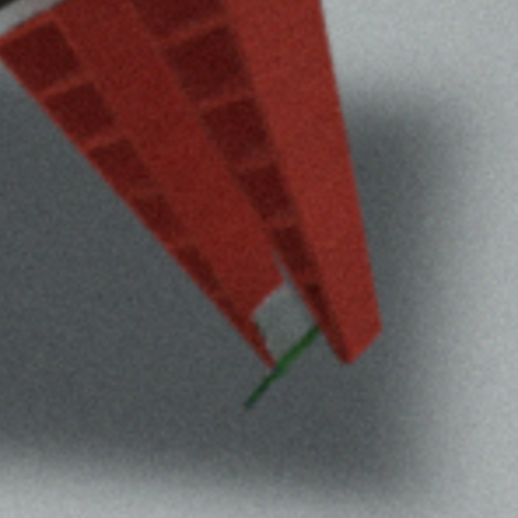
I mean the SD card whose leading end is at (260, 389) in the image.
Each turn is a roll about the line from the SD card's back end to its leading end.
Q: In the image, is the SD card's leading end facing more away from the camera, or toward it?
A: Toward

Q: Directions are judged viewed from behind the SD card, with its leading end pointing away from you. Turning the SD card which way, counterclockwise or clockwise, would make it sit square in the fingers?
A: Counterclockwise

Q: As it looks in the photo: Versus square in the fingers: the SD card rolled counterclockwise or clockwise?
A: Counterclockwise

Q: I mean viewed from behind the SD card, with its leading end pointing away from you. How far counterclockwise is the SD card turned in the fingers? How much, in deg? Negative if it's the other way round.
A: -31.2
